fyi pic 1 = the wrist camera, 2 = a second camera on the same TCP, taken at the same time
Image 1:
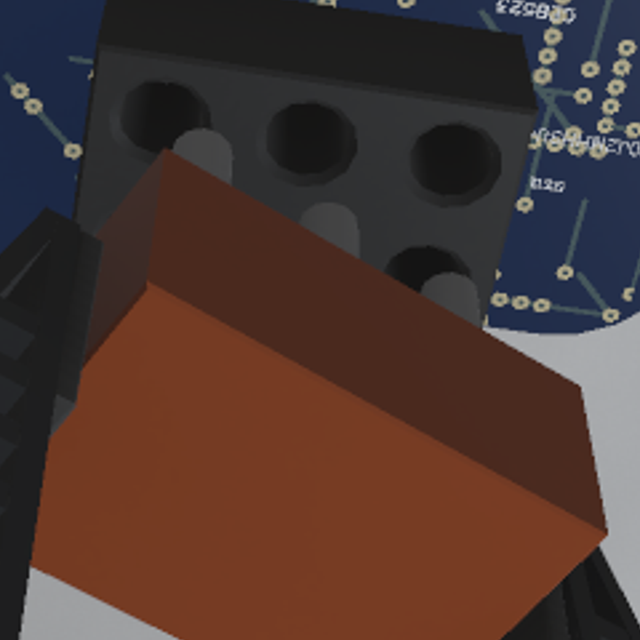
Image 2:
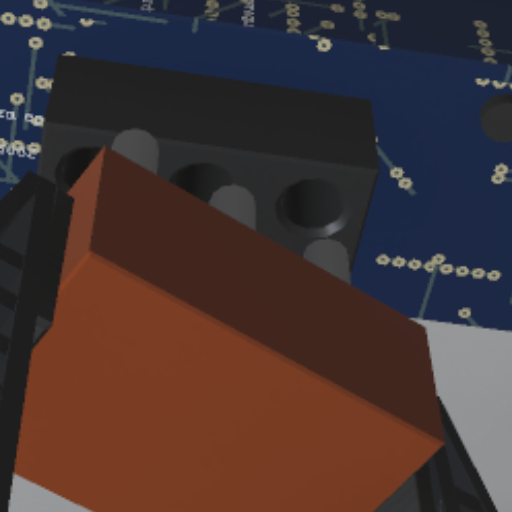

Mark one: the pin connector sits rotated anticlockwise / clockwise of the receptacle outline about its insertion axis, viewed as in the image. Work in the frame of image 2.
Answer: clockwise
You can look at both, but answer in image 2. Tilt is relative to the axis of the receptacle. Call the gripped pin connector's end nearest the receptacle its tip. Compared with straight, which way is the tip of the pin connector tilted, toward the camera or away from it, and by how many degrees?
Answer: Away from the camera, 2°
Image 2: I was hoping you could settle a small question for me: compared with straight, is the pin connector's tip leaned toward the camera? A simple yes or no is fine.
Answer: No
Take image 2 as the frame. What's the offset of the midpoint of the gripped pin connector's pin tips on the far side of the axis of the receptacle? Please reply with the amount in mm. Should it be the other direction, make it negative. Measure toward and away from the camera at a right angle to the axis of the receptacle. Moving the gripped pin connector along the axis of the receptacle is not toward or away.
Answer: -4
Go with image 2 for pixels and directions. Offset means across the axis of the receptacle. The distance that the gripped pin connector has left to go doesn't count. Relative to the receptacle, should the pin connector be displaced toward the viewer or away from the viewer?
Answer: Away from the viewer
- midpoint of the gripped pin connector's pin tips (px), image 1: (285, 276)
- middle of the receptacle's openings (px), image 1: (294, 204)
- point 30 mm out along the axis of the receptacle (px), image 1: (290, 447)
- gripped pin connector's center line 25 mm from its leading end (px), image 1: (279, 500)
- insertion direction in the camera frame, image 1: [0.00, -0.42, 0.91]
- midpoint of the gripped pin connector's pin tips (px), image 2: (199, 241)
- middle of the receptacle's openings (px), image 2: (195, 235)
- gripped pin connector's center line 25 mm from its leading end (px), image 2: (192, 416)
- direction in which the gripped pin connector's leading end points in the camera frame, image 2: [0.01, -0.45, 0.89]
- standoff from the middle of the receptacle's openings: 5 mm
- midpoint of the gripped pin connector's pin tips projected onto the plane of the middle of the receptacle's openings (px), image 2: (201, 210)
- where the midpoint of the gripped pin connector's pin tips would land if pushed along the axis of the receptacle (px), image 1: (286, 240)
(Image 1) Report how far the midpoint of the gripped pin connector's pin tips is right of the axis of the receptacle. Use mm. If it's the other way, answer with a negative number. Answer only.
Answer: -1
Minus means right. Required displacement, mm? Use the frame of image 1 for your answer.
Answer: -1 mm
